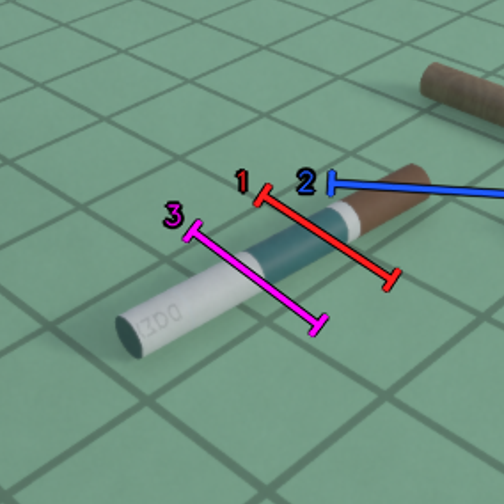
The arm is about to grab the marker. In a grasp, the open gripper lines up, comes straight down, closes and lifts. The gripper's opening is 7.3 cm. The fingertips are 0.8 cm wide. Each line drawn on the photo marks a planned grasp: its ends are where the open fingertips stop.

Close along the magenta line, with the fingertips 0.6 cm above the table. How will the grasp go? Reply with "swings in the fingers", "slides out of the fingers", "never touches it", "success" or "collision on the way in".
success
